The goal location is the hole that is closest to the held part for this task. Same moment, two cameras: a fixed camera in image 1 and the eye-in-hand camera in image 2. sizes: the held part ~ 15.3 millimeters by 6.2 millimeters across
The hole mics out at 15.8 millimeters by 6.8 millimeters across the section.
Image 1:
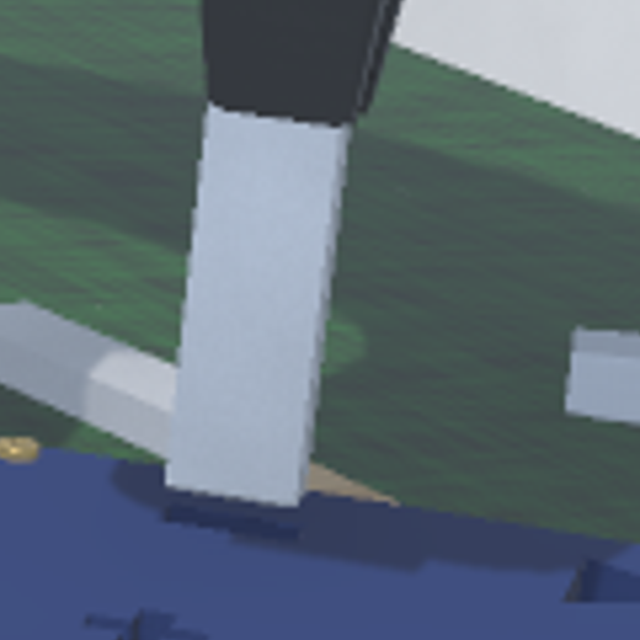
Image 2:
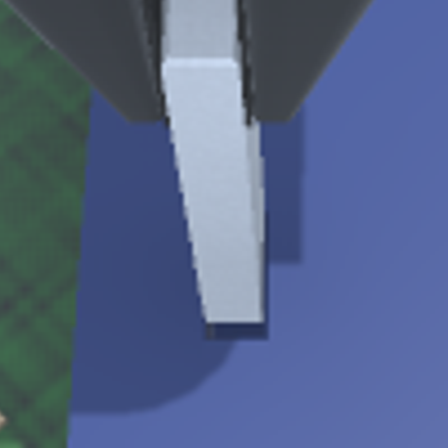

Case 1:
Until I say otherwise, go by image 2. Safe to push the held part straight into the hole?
Yes. It's lined up and straight, so push it straight in.
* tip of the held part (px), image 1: (234, 492)
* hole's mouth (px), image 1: (231, 522)
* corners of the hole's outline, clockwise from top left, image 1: (170, 504), (304, 526), (293, 541), (157, 519)
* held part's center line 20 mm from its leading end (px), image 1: (254, 322)
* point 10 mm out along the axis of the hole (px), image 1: (241, 438)
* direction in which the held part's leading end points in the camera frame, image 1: [-0.12, 0.98, 0.18]
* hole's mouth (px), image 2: (237, 274)
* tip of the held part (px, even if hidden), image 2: (235, 261)
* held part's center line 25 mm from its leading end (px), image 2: (223, 160)
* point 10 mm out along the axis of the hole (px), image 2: (232, 238)
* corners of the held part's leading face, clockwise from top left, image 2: (214, 204), (259, 204), (257, 320), (210, 320)
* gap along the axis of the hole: 4 mm
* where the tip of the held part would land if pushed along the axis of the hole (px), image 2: (237, 274)
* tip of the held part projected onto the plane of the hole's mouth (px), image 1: (231, 522)

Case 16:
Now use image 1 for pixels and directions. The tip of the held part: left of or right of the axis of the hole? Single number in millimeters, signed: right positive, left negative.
0

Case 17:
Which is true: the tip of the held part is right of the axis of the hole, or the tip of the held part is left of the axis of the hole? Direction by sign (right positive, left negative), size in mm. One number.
0
